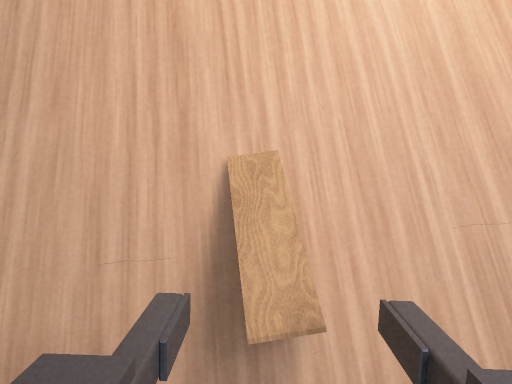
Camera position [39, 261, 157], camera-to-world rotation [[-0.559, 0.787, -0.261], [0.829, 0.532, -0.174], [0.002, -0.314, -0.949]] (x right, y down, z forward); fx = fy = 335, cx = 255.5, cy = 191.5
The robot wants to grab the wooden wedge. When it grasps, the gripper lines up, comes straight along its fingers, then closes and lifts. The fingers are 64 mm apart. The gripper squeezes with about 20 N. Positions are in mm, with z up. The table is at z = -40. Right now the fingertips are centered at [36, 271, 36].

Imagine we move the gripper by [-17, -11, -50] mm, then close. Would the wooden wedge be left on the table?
No
